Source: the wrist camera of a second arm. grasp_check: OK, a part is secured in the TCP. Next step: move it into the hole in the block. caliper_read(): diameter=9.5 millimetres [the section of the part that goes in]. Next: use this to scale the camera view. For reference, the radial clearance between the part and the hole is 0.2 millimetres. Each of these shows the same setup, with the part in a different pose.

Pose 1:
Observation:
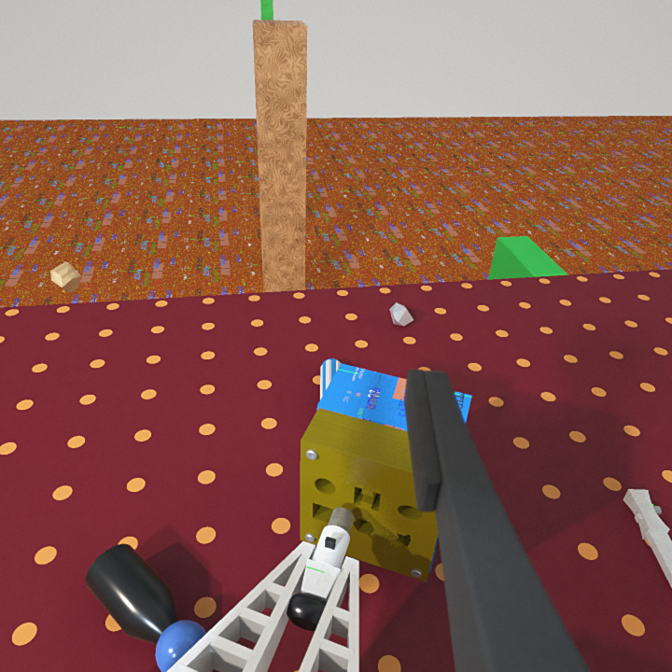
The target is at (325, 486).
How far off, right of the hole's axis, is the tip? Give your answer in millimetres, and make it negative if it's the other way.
+12
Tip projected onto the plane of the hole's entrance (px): (349, 501)

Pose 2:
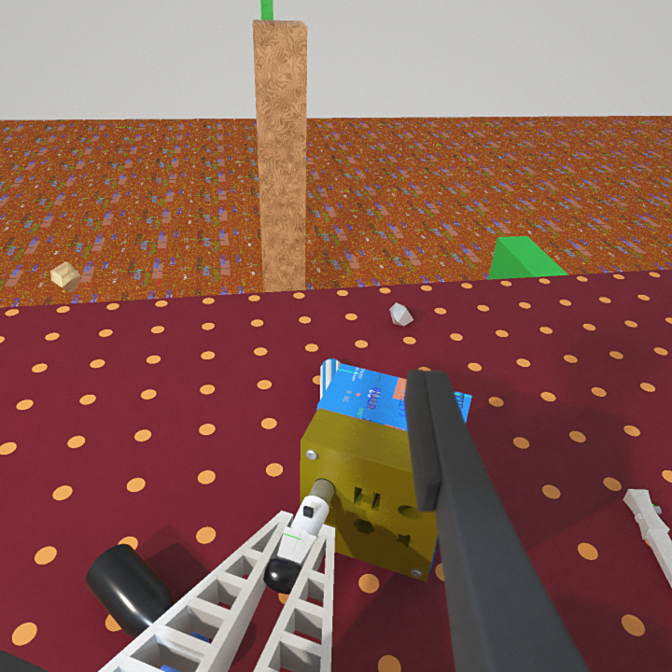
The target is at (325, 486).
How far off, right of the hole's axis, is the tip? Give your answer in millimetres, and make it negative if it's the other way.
0
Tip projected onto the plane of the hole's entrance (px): (325, 486)

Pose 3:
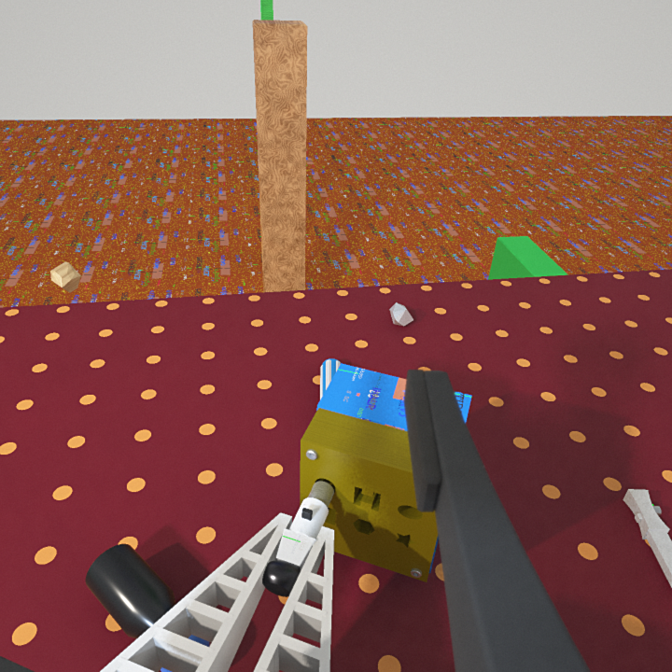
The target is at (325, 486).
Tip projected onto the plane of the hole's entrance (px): (325, 486)

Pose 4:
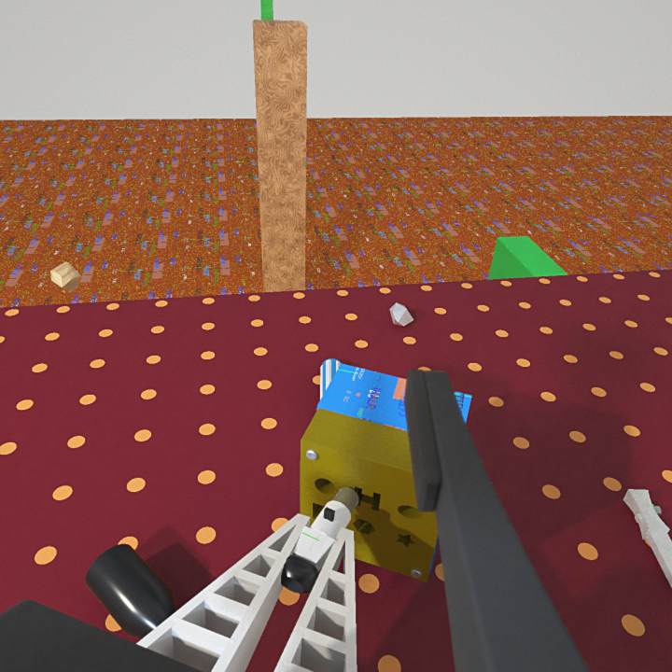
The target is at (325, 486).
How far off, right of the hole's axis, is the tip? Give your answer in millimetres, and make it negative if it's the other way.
+11
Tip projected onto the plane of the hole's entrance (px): (350, 491)

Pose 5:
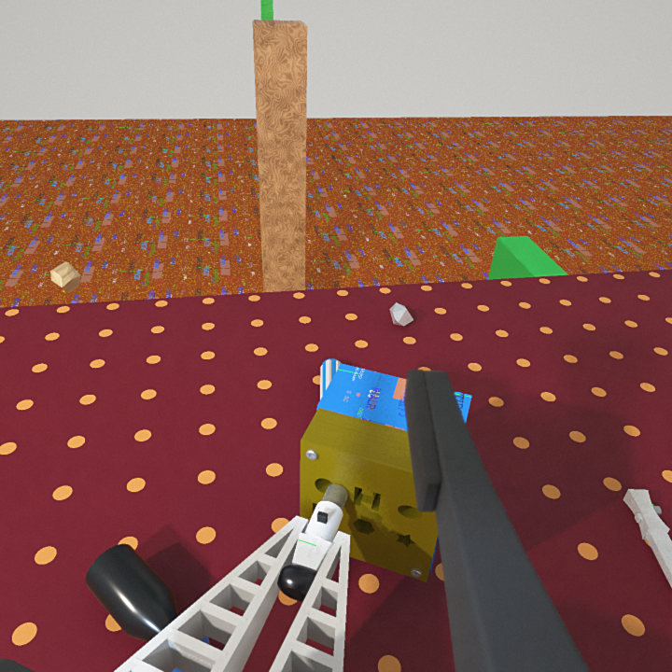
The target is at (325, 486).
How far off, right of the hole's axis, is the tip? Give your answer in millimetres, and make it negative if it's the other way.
+6
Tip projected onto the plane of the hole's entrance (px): (338, 490)

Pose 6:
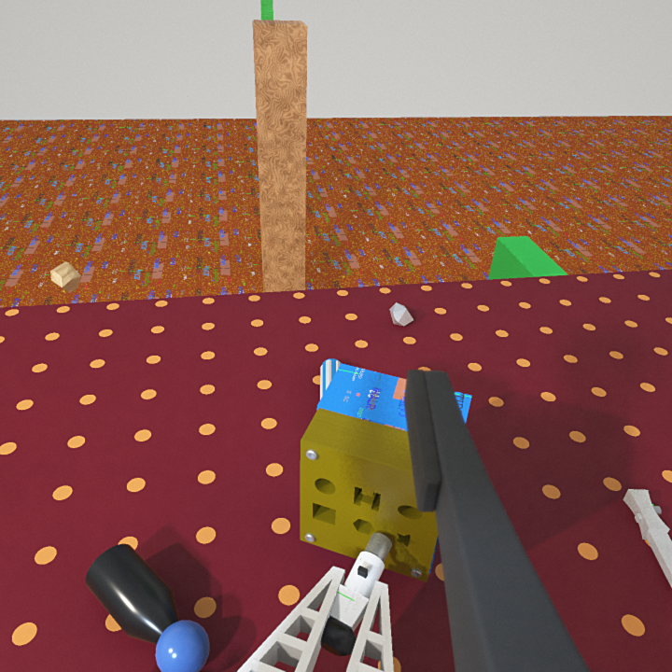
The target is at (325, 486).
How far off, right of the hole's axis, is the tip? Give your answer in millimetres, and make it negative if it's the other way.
+32
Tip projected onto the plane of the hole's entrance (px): (384, 533)

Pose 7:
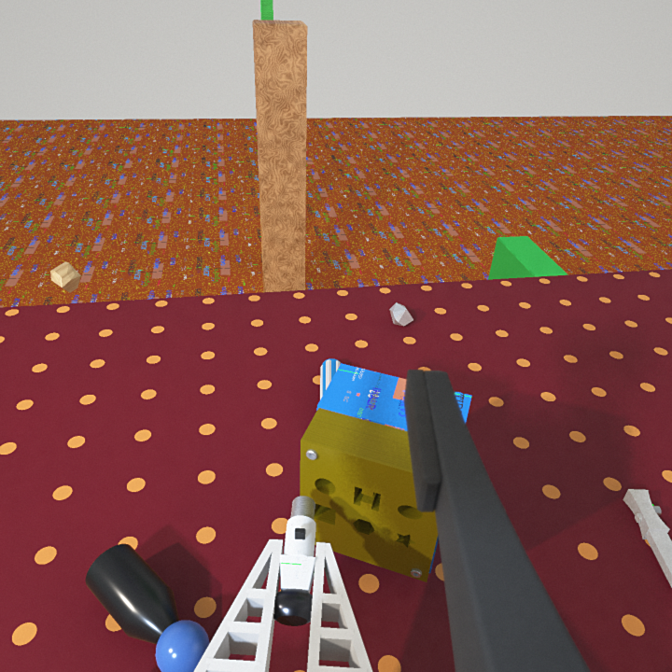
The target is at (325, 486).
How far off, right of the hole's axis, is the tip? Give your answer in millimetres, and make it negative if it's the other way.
-5
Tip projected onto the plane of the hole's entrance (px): (315, 479)

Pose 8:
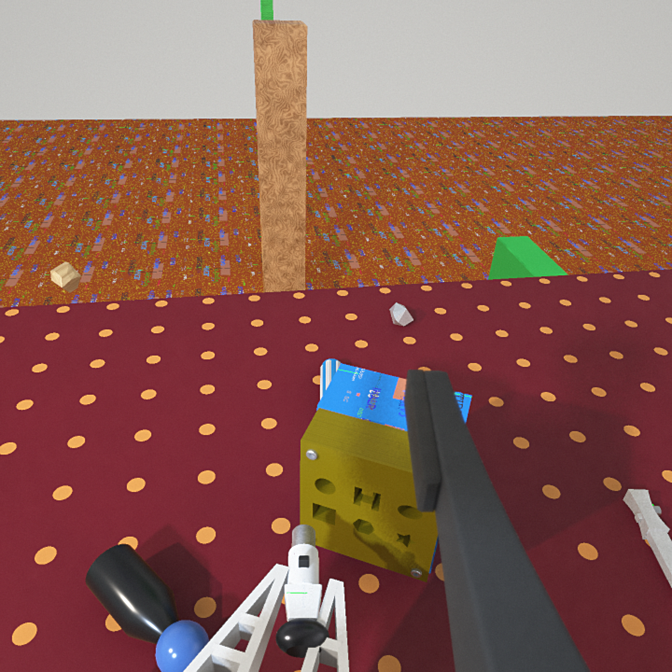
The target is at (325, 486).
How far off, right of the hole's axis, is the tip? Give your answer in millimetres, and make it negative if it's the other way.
0
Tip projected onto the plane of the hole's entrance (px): (322, 491)
